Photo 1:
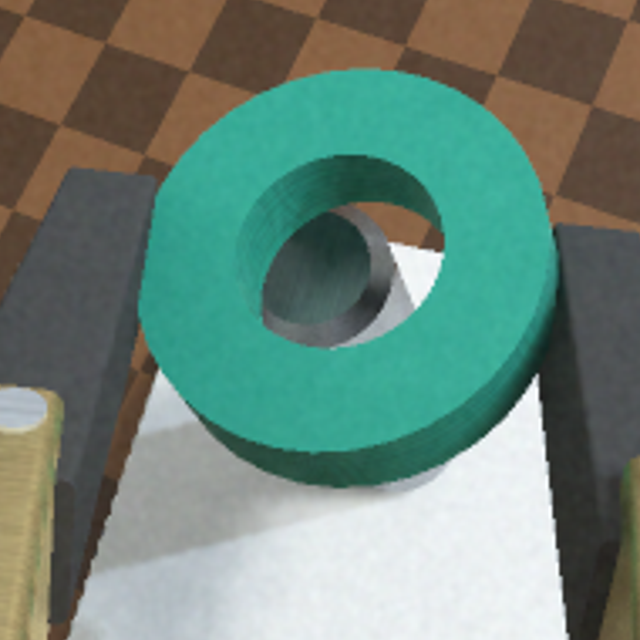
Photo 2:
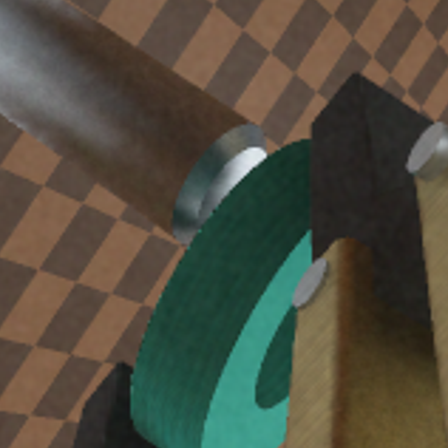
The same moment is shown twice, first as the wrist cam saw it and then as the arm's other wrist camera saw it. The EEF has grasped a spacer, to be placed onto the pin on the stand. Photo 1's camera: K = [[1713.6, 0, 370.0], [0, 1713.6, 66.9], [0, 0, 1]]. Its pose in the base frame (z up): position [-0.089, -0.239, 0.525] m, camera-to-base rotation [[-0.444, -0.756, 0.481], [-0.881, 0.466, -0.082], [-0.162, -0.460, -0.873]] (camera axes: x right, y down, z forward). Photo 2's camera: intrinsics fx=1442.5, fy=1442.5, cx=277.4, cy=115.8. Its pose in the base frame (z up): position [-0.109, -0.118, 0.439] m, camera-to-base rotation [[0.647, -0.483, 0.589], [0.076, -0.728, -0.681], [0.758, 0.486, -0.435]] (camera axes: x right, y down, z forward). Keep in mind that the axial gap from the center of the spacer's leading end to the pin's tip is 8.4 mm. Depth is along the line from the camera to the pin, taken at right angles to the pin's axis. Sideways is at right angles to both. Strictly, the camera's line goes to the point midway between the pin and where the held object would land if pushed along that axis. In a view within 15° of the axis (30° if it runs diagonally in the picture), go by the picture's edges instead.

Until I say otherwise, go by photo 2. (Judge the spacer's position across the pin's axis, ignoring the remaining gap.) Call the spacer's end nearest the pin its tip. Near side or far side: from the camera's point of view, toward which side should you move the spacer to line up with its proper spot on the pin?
Far side

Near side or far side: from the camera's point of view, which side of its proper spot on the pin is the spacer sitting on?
Near side

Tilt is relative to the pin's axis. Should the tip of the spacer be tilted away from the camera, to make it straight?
Yes

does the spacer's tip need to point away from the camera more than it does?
yes

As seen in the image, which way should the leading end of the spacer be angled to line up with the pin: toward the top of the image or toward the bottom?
top

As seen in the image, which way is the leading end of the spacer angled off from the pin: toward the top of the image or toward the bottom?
bottom
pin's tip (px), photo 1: [310, 266]
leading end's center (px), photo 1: [359, 292]
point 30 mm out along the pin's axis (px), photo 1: [242, 140]
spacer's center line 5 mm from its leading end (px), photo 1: [348, 269]
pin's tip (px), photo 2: [233, 193]
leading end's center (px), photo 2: [237, 289]
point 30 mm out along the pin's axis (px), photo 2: [442, 336]
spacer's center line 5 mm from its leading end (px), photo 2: [273, 311]
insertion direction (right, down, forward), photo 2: [-0.76, -0.49, 0.43]
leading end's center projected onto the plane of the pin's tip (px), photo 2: [182, 249]
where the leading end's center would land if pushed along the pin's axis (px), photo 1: [373, 322]
